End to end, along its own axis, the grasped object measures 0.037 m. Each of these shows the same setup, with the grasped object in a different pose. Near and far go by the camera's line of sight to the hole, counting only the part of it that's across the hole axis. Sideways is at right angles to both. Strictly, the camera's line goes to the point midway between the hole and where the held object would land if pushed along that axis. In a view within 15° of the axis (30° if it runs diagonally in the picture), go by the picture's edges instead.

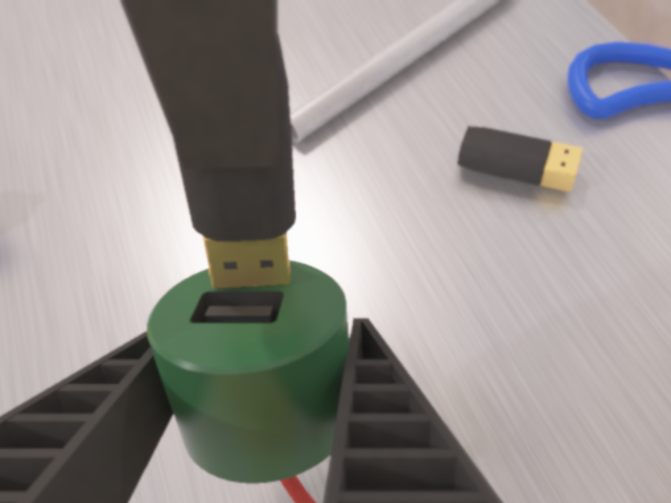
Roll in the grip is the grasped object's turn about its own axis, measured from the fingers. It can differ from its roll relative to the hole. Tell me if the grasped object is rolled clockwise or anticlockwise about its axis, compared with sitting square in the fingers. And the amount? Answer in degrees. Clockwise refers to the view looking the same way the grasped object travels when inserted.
Clockwise, 1°

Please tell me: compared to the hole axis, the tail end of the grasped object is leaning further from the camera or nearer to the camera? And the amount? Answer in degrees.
Nearer, 7°

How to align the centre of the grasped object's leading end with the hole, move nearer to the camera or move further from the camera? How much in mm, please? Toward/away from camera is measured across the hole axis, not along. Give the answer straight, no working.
Nearer, 8 mm

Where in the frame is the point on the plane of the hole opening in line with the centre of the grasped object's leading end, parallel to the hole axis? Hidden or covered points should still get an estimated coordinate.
[253, 276]

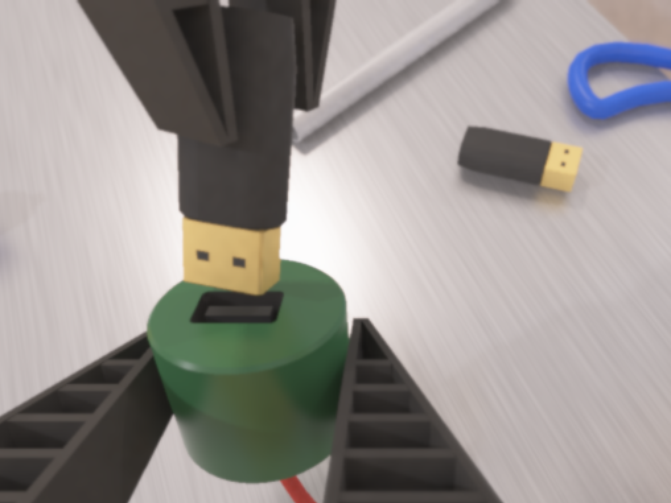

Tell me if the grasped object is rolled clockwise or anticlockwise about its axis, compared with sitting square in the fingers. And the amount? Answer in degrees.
Anticlockwise, 21°

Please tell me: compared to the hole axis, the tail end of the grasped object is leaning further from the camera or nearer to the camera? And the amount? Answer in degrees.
Further, 10°

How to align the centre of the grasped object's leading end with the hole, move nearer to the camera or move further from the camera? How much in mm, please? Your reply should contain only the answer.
Nearer, 2 mm

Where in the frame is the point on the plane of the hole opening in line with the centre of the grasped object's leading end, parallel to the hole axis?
[236, 300]

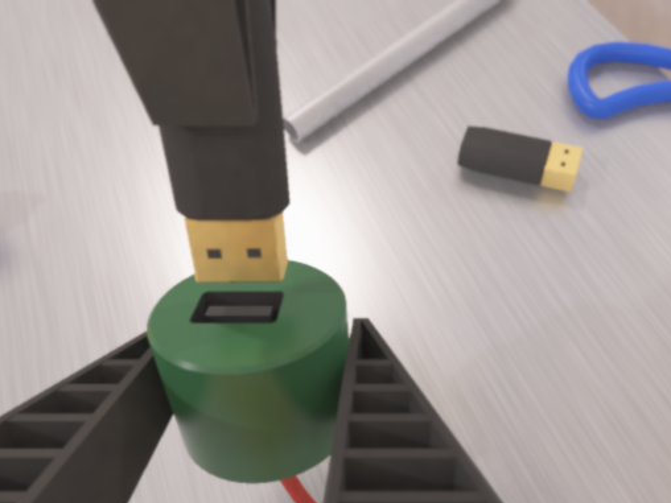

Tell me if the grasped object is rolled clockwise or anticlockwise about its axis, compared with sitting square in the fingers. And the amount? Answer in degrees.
Anticlockwise, 2°

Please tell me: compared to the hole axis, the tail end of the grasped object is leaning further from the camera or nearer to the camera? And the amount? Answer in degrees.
Further, 5°

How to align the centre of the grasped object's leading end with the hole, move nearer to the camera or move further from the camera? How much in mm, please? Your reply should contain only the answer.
0 mm

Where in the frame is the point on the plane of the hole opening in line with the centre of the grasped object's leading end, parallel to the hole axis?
[250, 303]

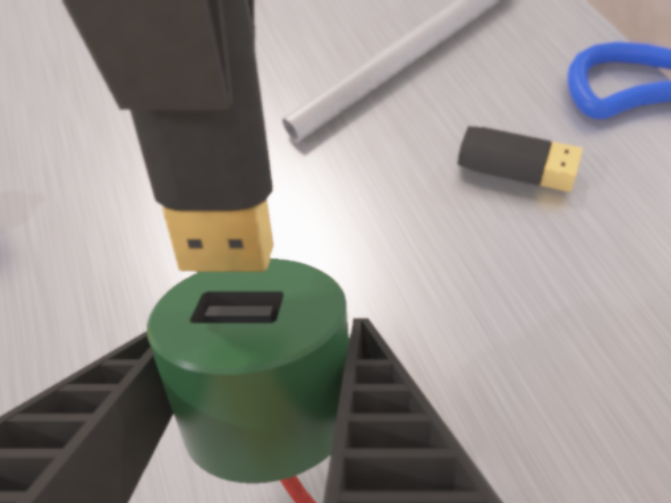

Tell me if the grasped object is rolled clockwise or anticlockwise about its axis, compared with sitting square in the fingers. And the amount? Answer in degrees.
0°

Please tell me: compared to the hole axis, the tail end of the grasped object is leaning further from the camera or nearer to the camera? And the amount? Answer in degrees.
0°

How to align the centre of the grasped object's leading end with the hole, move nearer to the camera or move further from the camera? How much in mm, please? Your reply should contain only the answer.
0 mm

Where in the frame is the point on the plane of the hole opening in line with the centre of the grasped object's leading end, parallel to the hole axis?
[238, 306]

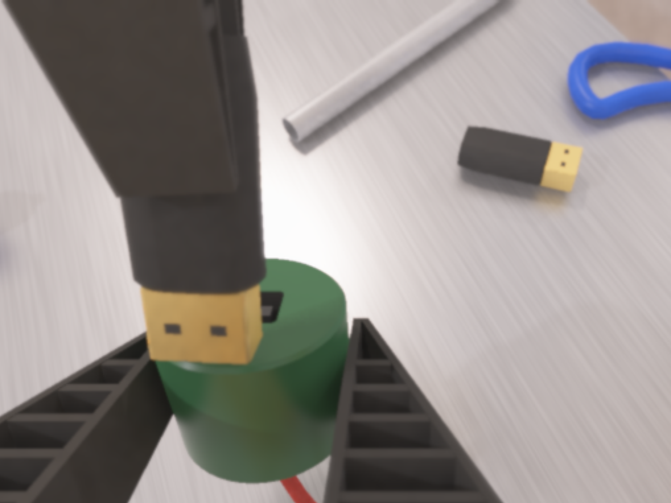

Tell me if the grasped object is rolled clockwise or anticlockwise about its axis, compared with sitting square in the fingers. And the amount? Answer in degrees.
Clockwise, 7°

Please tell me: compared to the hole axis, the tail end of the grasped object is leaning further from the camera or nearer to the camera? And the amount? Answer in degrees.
Further, 9°

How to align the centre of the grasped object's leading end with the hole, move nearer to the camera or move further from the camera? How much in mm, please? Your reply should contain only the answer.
Further, 13 mm

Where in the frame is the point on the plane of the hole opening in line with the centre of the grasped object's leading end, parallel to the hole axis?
[213, 367]

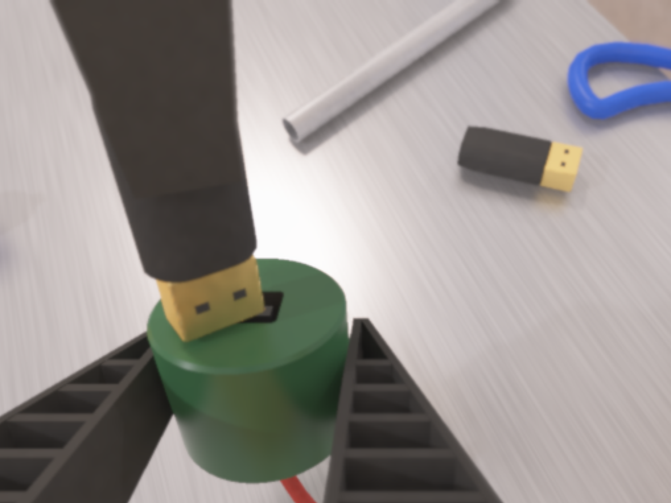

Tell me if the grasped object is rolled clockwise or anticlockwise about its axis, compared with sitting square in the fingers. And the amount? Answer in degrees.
Anticlockwise, 14°

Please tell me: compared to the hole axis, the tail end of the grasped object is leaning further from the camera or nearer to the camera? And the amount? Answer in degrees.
0°

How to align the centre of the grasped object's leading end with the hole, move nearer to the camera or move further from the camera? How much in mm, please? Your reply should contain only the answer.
Further, 2 mm

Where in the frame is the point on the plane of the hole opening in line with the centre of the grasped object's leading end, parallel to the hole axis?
[217, 319]

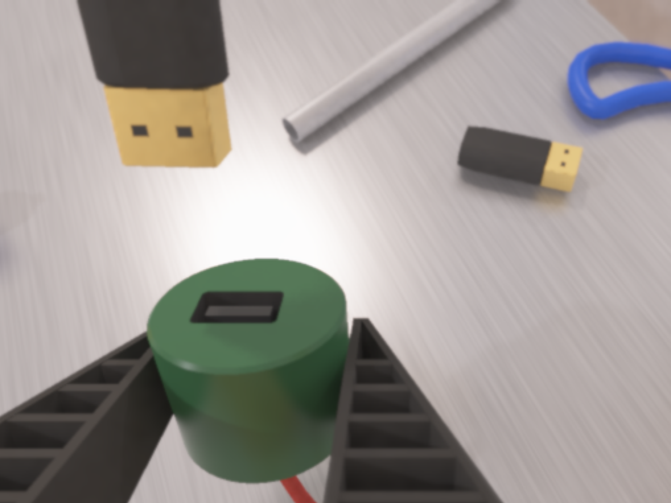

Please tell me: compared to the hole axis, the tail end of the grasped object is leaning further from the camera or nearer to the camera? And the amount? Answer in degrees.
Further, 2°

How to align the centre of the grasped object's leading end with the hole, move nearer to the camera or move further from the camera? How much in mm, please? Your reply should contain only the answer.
Nearer, 4 mm

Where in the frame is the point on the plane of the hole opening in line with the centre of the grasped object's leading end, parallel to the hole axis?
[212, 298]

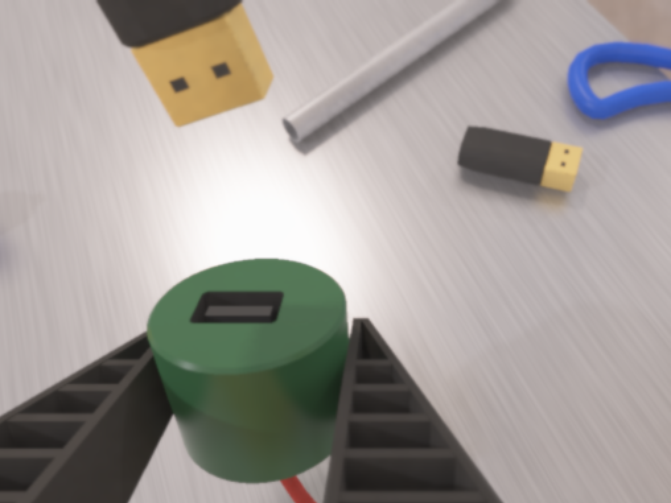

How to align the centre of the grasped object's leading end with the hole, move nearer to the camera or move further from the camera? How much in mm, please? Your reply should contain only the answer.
Nearer, 2 mm

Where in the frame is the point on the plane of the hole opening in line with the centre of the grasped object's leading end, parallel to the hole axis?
[259, 294]
